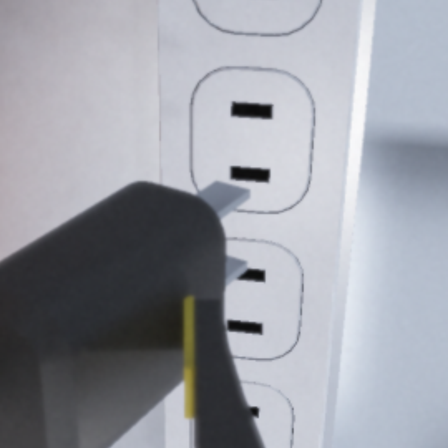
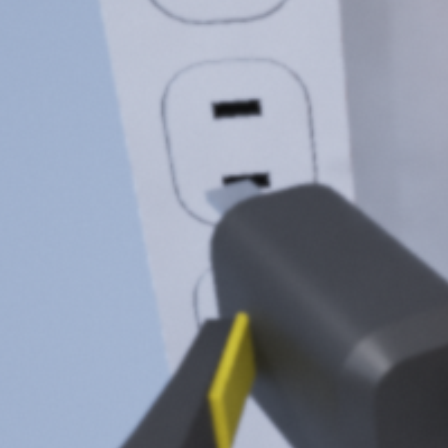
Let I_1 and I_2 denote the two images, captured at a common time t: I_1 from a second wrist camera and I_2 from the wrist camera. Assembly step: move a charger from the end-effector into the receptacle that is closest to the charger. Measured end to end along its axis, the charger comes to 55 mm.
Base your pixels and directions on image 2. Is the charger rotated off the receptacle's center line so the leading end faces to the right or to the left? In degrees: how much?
21° left
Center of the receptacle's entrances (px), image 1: (250, 143)
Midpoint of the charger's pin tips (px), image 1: (233, 224)
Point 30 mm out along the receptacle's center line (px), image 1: (223, 213)
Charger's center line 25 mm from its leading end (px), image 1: (144, 291)
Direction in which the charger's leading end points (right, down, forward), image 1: [0.54, -0.44, 0.71]
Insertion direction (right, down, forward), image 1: [0.20, -0.52, 0.83]
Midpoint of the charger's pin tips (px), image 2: (232, 231)
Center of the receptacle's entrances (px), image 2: (241, 146)
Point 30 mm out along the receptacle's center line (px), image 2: (246, 229)
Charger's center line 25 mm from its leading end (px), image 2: (310, 310)
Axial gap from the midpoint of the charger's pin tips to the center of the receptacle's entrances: 32.0 mm
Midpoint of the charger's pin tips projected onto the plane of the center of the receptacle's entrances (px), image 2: (229, 141)
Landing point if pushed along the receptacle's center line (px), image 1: (260, 148)
